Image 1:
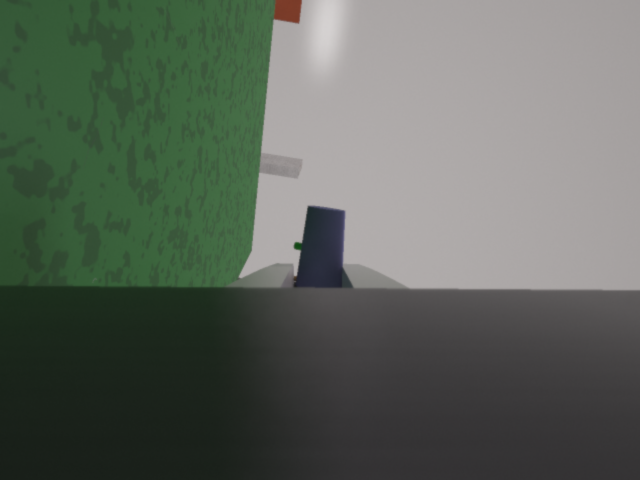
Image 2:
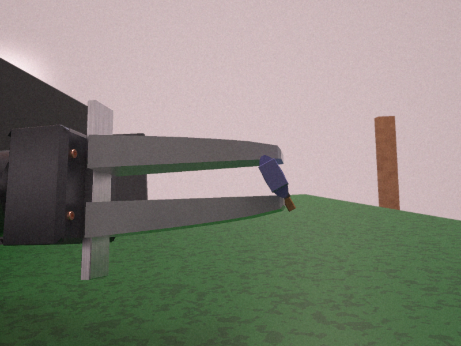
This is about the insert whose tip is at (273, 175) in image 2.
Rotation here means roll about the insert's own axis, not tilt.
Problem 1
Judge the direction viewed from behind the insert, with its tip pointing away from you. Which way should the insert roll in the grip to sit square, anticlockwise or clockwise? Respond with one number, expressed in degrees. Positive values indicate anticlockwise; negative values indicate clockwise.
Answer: 27
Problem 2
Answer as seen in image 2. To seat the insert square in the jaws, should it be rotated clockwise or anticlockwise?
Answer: Clockwise
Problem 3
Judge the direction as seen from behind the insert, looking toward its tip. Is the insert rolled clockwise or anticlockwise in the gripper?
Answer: Clockwise
